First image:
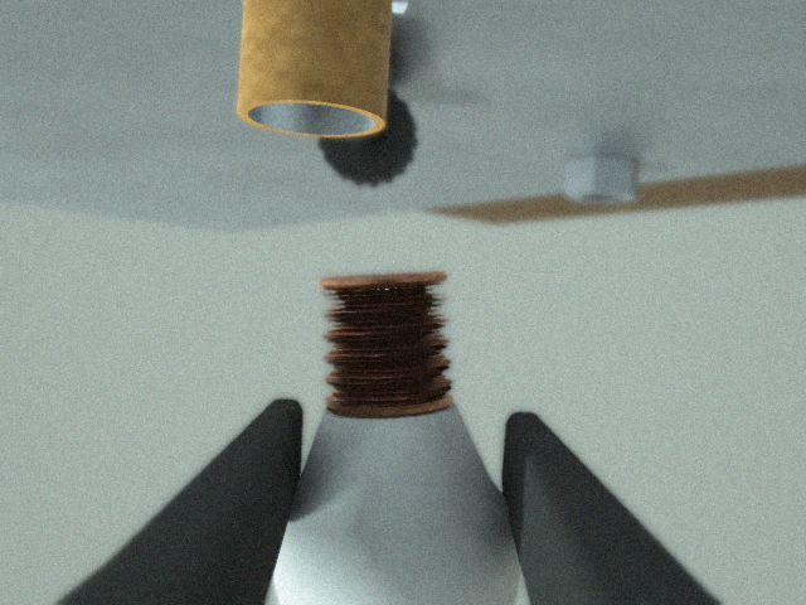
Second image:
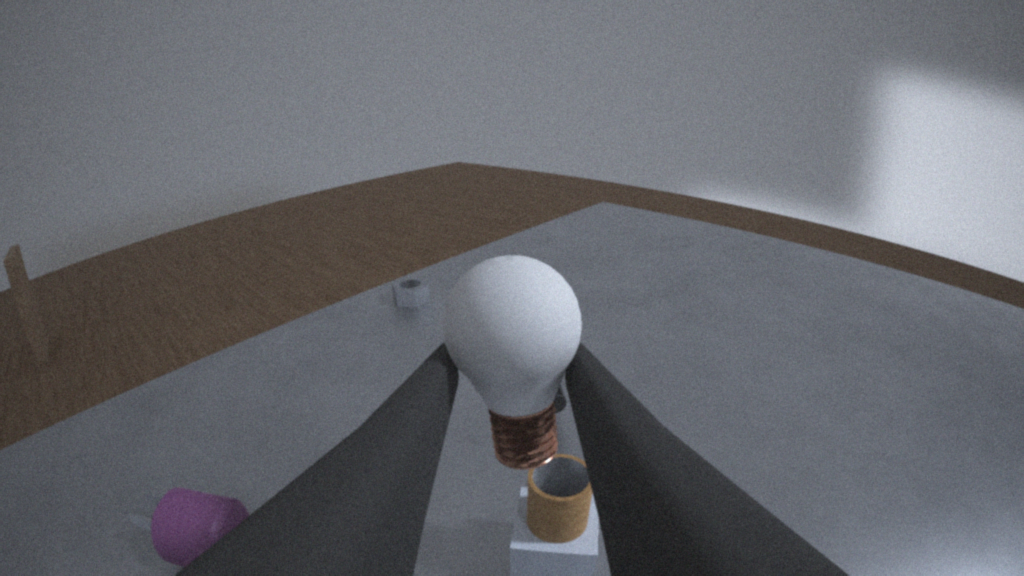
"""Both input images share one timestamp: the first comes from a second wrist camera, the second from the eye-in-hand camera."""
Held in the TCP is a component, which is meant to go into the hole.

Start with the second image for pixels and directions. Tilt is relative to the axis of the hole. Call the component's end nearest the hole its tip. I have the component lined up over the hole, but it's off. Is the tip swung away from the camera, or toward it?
Toward the camera.
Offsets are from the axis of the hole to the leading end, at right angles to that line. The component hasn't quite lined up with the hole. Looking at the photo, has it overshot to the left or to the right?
It has overshot to the left.
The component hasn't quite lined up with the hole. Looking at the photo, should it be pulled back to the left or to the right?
It should be pulled back to the right.
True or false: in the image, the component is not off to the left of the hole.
False
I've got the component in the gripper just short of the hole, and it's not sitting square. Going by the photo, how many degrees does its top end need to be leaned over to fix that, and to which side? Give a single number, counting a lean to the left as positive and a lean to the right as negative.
-6°
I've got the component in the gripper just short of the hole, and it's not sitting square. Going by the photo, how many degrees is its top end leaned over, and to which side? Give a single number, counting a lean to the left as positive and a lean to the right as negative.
6°
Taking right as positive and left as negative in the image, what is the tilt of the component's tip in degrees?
6°
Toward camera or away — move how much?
12.7 mm away from the camera.
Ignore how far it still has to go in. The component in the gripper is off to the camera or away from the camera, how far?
To the camera, 12.7 mm.
